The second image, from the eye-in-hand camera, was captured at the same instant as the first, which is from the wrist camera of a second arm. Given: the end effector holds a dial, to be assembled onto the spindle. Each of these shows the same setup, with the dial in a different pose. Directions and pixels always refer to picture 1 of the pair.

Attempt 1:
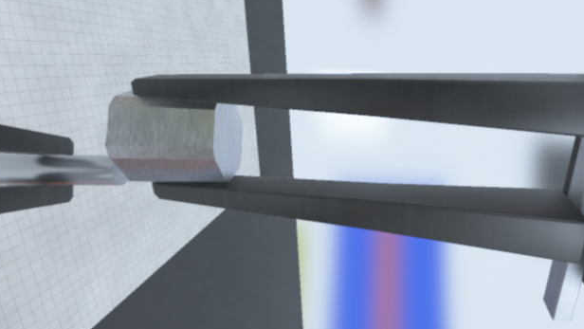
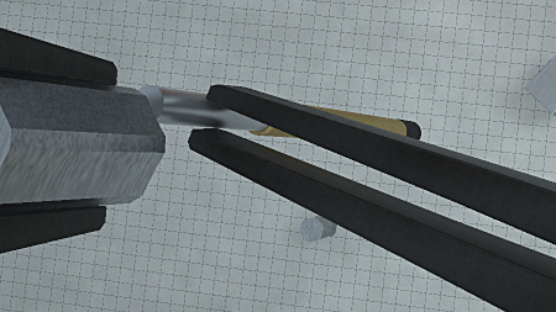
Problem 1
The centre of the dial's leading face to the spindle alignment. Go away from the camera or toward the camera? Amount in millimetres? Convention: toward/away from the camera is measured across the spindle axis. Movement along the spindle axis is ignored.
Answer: 0.0 mm
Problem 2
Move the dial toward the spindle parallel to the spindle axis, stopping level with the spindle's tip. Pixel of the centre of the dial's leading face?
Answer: [120, 134]
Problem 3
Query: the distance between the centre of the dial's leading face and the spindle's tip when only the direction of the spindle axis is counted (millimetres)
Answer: 2.8 mm

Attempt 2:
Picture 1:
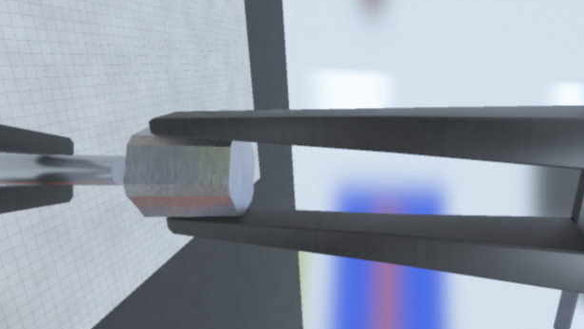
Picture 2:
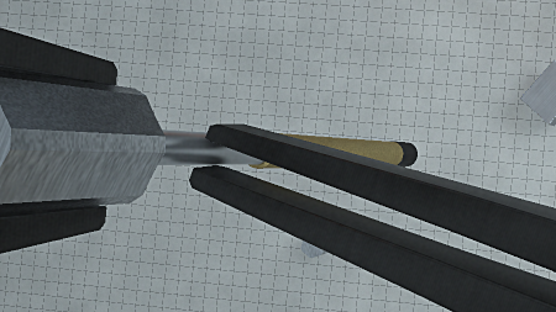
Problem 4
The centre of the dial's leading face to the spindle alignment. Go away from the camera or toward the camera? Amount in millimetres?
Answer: 0.0 mm
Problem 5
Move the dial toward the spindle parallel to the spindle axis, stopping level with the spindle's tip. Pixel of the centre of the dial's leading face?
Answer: [121, 170]
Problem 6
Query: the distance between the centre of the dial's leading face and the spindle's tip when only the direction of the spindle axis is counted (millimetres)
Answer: 5.8 mm

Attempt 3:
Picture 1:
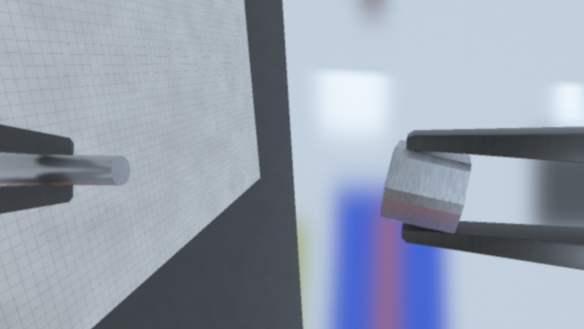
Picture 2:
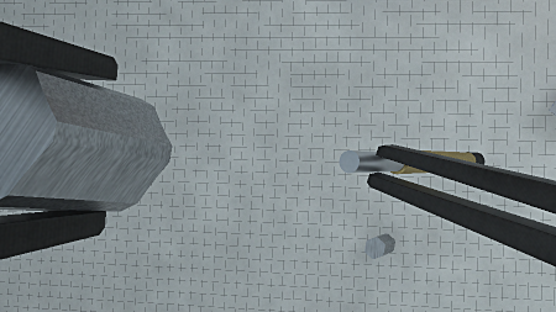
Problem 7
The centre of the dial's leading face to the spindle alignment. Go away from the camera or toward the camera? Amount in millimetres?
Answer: Toward, 0.3 mm
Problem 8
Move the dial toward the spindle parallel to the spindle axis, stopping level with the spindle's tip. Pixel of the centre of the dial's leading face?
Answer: [121, 176]
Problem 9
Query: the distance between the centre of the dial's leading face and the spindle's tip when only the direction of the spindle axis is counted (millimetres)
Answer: 62.3 mm

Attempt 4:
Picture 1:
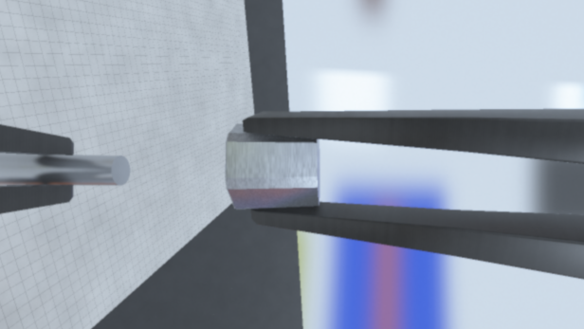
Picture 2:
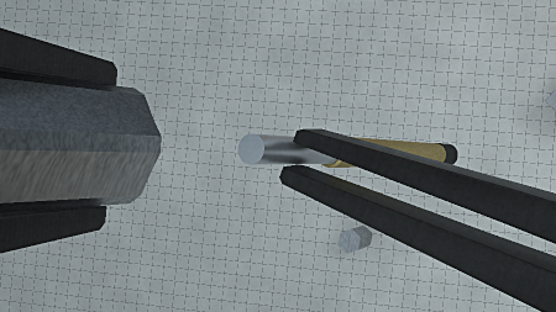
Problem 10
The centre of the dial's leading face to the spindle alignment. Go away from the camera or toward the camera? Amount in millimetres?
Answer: Toward, 3.2 mm
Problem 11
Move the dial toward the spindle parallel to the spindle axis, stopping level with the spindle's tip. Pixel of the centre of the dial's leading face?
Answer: [129, 164]
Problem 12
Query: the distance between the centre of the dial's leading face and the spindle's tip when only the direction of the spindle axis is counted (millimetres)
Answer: 23.3 mm
